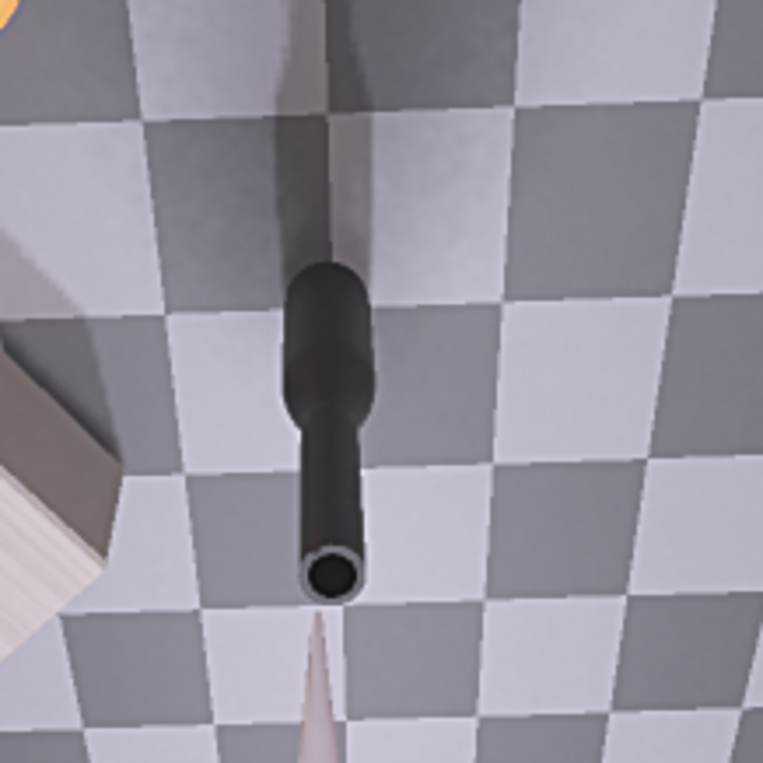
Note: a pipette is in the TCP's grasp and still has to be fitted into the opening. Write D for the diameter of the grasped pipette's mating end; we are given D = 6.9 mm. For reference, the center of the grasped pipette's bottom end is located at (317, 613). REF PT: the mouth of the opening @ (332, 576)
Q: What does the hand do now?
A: Move the pipette 2.4 mm right and 2.3 mm toward the camera. Then push it straight in.
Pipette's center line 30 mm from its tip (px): (318, 736)
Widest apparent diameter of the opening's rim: 50 px
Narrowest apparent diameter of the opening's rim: 45 px
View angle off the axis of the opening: 31 deg
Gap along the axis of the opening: 6.8 mm
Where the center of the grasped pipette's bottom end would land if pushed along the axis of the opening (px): (317, 589)
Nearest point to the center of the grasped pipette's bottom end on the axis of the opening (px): (332, 600)
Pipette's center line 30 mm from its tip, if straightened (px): (318, 736)
